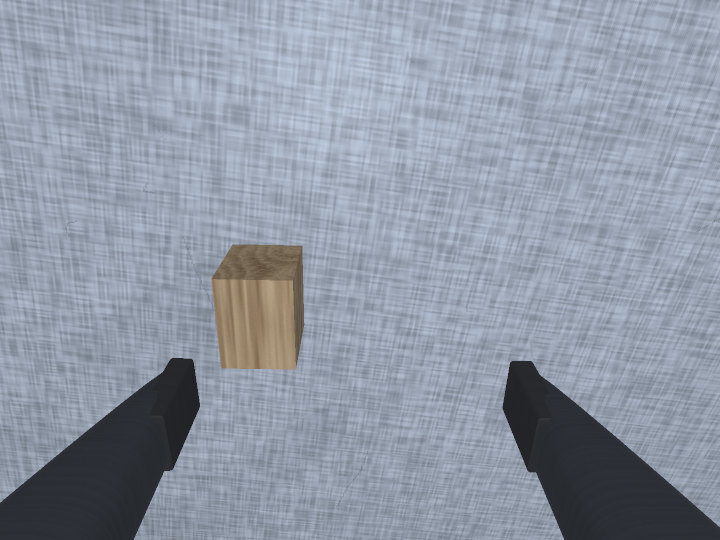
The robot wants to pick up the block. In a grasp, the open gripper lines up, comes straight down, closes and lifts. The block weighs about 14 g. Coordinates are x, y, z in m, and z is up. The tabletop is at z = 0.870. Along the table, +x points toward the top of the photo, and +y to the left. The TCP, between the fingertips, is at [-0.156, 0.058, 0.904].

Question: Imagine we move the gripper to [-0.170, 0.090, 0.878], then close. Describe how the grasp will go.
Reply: The fingers miss it, and close on air.
